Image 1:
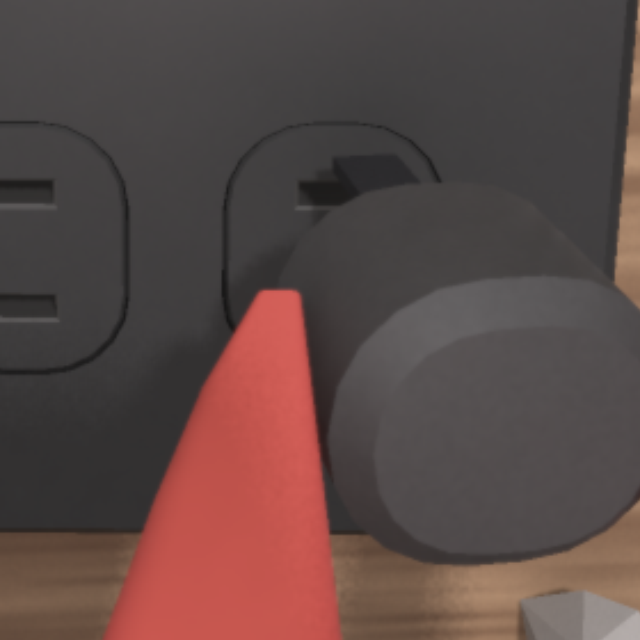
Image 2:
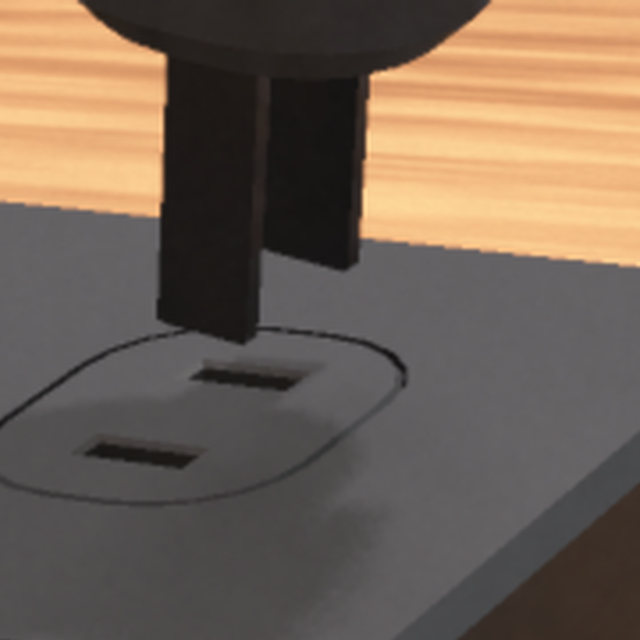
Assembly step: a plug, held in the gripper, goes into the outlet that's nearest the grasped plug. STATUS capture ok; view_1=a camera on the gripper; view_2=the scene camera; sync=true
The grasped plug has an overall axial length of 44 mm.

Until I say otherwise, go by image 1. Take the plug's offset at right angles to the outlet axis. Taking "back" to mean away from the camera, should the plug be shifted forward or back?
back

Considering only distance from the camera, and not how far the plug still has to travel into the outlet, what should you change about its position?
Move it farther from the camera

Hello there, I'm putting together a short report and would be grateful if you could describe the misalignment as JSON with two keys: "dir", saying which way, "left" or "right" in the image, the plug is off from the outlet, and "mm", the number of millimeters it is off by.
{"dir": "right", "mm": 3.5}

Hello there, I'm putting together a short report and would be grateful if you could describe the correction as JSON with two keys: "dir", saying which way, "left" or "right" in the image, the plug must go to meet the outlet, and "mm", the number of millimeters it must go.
{"dir": "left", "mm": 3.5}

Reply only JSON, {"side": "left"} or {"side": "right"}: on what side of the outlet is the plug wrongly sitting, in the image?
{"side": "right"}

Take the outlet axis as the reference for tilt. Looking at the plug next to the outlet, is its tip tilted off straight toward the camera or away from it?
Its tip is tilted off toward the camera.

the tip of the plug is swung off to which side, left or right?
left
